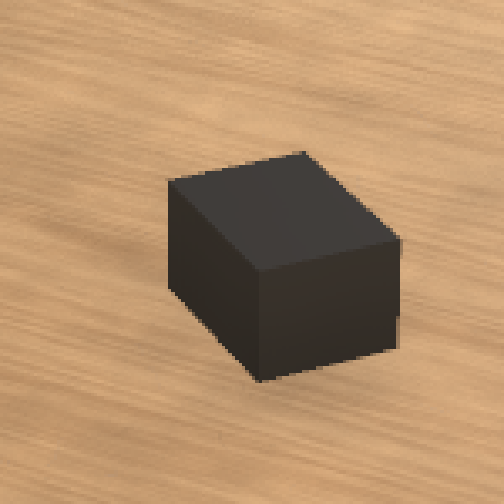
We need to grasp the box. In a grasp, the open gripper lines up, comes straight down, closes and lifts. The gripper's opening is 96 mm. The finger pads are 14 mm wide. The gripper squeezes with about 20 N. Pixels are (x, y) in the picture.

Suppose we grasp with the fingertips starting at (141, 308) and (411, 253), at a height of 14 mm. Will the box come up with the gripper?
Yes.
